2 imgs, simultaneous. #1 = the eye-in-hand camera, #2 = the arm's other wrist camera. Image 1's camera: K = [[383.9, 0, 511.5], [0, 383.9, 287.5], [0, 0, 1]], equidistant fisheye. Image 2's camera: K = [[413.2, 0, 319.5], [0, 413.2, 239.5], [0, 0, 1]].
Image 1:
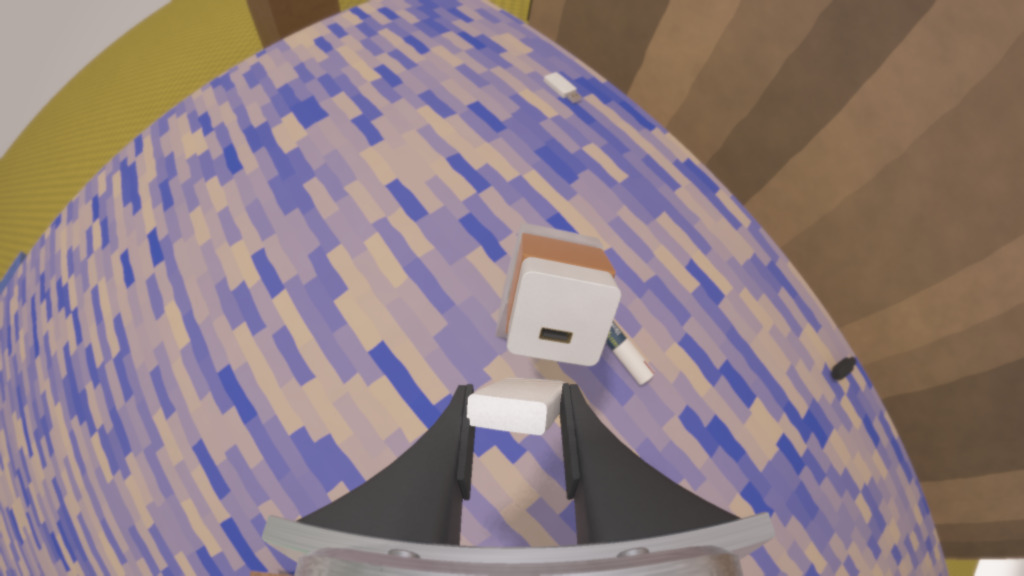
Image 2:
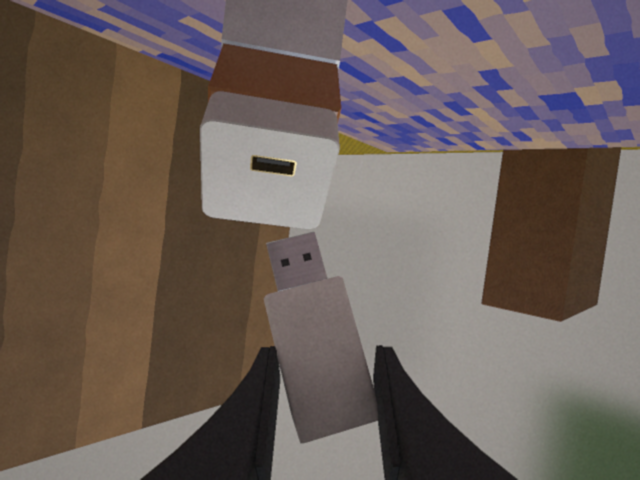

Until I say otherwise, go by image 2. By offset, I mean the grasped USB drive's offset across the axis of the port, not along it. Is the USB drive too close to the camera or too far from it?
Too close
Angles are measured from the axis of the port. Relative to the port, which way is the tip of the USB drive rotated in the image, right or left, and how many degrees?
Left, 18 degrees
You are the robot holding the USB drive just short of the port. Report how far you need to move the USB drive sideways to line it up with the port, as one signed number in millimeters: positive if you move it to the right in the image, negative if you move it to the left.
-6.1 mm
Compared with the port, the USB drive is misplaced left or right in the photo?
Right
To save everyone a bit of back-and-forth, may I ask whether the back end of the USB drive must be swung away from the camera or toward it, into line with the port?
Toward
